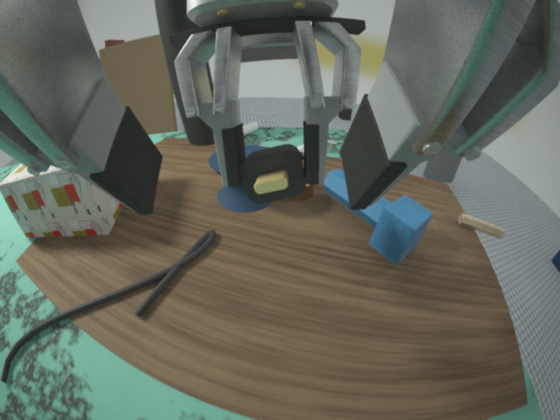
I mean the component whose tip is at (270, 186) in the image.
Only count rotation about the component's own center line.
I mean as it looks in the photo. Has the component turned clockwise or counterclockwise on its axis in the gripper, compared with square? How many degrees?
counterclockwise, 12°

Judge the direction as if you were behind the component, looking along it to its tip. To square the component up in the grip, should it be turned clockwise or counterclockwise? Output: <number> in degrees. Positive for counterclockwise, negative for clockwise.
12

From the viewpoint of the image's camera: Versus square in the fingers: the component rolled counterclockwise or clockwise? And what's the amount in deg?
counterclockwise, 12°

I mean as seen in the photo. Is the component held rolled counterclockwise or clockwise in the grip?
counterclockwise
